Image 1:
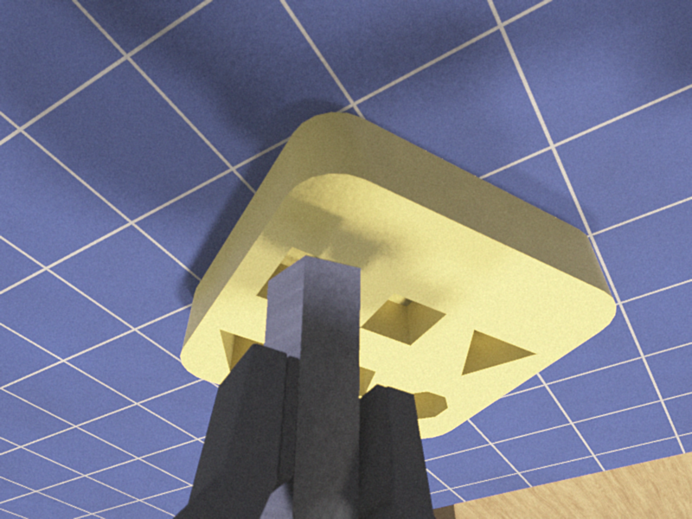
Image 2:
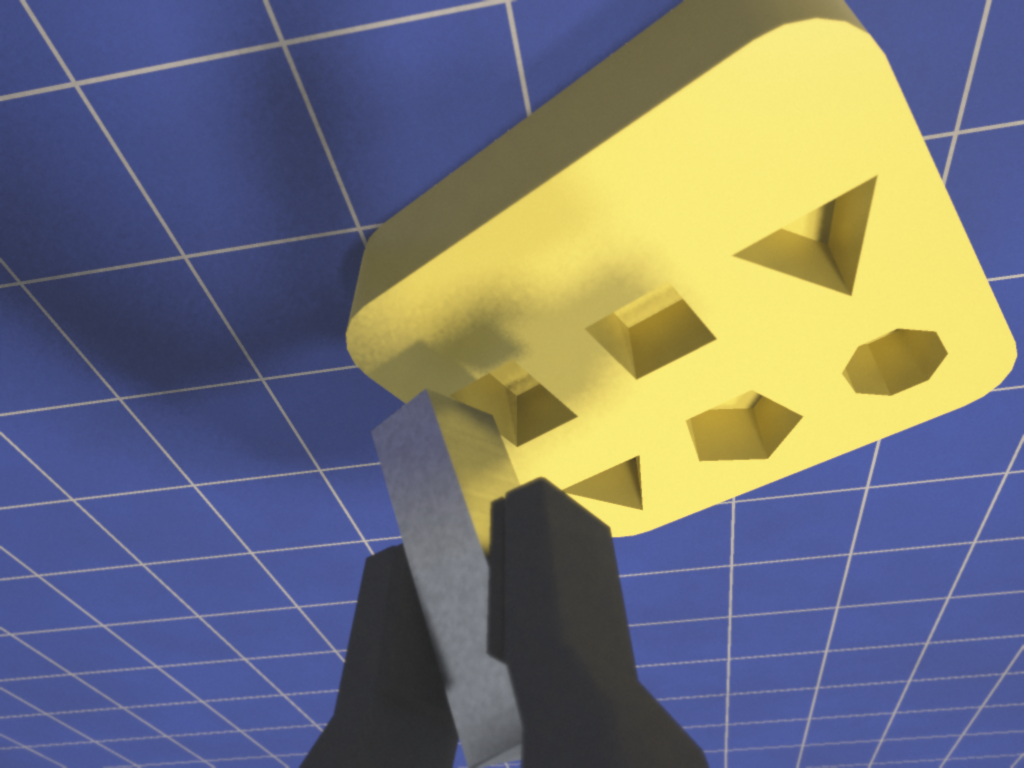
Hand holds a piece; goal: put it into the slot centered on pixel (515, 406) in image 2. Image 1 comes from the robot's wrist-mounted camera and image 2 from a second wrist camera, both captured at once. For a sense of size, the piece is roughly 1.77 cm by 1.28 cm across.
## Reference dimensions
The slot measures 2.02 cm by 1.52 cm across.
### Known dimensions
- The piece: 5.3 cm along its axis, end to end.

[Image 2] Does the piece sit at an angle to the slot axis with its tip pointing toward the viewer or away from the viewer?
Toward
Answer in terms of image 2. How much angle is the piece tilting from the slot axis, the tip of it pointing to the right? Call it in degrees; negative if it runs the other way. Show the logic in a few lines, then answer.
Tip at x=433, y=421
20 mm back along its center line: x=469, y=524
If it were straight, that would be at x=423, y=522
The difference has a component of 44.7 px to the right
At about 6.5 px/mm, that's 44.7 / 6.5 = 6.9 mm
Its back end leans asin(6.9 / 20) = 20° that way, so its tip points to the left
=> -20
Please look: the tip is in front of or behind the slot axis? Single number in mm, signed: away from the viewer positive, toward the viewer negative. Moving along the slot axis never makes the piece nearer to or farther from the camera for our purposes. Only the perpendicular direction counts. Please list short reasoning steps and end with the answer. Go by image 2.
Image 2: tip at x=433, y=421, slot at x=515, y=406
Image 1: tip at x=313, y=273, slot at x=301, y=283
Let g be the gap along the axis, d the offset away from image 2's camera, and s the offset to the right in image 2
s ≈ -14.5 mm
In image 2 it looks 2.5 mm out along the axis: 0.75 g + 0.65 d + 0.04 s = 2.5
In image 1 it looks 2.4 mm across the axis (right is positive): -0.92 d + 0.38 s = 2.4
Solving: g = 11.6 mm, d = -8.6 mm
=> -8.6
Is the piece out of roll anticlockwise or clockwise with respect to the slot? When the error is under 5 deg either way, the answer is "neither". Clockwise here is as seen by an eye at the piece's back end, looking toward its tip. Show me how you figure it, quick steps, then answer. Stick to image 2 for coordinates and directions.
Across its tip, its midline runs from x=407, y=441 to x=460, y=400
Matched to the slot, that would run from x=407, y=441 to x=460, y=400
So it's rolled about 0°
=> neither
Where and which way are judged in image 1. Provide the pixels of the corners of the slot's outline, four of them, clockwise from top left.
x=292, y=247, x=349, y=269, x=309, y=314, x=255, y=295
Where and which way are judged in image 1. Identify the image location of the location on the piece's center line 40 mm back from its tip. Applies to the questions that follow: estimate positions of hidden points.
x=304, y=474
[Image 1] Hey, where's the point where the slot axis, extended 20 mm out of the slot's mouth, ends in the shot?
x=296, y=351
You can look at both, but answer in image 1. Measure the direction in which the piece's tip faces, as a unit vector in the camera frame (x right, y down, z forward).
[0.02, -0.93, 0.37]
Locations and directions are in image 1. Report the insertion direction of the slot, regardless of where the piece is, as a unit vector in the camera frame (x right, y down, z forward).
[0.00, -0.73, 0.69]
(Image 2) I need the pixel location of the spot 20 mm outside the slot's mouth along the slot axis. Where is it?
x=515, y=494
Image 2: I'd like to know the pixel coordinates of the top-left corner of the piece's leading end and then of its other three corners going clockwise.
x=370, y=429, x=425, y=386, x=492, y=413, x=440, y=451
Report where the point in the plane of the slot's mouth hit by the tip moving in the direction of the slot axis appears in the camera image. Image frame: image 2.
x=438, y=371
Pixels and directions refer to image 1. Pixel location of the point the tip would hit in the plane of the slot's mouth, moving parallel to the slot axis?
x=315, y=235
